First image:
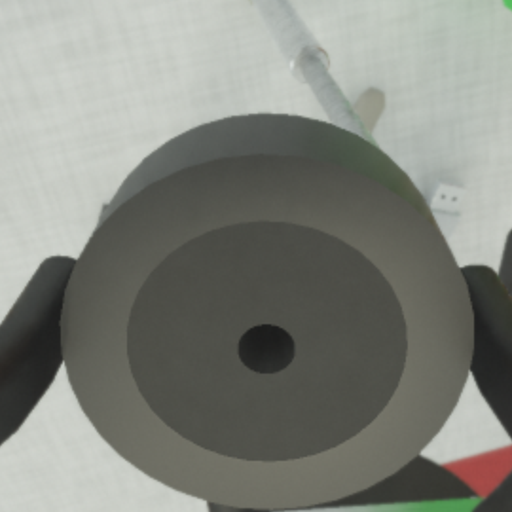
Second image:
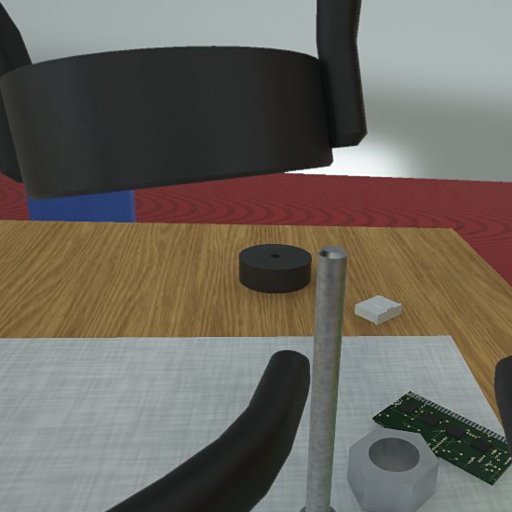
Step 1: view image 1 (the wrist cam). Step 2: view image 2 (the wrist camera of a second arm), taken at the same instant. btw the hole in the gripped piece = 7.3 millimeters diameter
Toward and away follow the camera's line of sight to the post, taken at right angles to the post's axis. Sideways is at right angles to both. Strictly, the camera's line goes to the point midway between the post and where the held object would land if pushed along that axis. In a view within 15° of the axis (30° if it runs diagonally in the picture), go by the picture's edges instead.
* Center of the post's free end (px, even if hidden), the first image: (408, 218)
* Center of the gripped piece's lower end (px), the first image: (268, 278)
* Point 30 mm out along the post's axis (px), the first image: (489, 346)
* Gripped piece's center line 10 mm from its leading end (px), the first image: (267, 314)
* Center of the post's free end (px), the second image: (333, 249)
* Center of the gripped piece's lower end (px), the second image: (192, 181)
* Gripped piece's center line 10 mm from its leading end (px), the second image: (182, 125)
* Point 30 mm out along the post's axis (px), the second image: (342, 85)
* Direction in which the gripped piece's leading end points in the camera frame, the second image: [0.11, 0.97, 0.21]
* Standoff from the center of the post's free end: 10.8 mm
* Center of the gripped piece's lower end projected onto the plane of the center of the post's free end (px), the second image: (194, 237)
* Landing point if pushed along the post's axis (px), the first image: (255, 236)
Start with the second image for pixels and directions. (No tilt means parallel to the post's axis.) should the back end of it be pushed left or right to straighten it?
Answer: right
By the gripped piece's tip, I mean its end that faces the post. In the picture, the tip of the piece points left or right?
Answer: right
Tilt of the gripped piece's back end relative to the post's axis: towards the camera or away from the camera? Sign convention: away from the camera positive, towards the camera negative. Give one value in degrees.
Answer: 13
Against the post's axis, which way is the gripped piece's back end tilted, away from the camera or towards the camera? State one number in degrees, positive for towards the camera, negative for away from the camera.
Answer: -13
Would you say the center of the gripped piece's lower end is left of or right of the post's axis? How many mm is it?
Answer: 25.7 mm left
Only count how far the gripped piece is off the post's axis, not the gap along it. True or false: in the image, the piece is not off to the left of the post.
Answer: False
